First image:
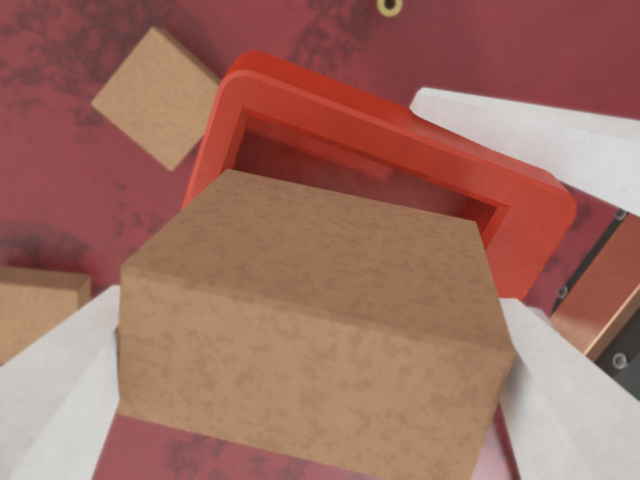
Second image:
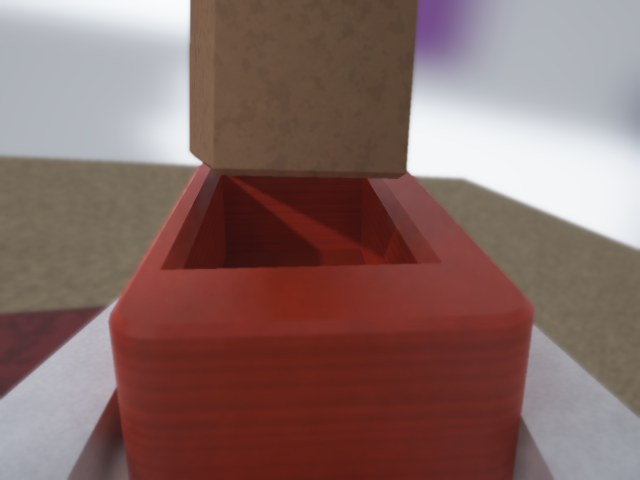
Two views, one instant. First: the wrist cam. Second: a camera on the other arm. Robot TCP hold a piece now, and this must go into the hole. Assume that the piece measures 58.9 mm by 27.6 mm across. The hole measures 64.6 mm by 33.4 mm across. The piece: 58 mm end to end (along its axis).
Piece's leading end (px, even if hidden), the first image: (339, 247)
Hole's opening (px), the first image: (351, 224)
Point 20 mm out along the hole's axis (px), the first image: (354, 265)
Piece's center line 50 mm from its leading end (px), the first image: (306, 360)
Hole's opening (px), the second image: (296, 198)
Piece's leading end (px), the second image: (274, 165)
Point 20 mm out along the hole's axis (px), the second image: (294, 88)
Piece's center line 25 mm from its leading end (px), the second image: (277, 23)
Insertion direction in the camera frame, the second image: [0.00, 0.95, 0.33]
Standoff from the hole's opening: 6.1 mm
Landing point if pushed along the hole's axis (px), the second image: (274, 196)
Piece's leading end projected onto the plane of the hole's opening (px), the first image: (338, 235)

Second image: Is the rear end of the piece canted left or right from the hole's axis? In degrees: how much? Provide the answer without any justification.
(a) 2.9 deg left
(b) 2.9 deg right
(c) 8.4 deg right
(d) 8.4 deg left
b

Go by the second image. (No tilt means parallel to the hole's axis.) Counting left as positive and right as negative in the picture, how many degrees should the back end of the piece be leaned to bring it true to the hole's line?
2.9°

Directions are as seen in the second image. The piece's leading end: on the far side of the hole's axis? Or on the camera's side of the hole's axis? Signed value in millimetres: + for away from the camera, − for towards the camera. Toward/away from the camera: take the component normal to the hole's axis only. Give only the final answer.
1.8

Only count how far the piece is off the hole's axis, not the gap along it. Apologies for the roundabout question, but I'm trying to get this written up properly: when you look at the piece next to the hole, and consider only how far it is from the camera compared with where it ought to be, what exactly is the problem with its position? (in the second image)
It's too far from the camera

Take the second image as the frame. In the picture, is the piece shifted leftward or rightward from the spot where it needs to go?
It's shifted leftward.

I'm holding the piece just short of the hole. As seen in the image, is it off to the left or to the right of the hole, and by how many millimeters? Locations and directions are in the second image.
To the left, 4.0 mm

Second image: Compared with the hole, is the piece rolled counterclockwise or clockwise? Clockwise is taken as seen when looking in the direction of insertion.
Counterclockwise

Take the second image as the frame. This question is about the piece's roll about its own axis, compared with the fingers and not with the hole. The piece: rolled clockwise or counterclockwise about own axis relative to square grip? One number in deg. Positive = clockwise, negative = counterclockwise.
8.1

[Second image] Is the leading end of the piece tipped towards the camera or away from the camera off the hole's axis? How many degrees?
Towards, 8.9 deg

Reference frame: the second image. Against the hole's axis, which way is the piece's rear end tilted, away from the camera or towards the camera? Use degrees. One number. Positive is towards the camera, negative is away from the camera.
-8.9
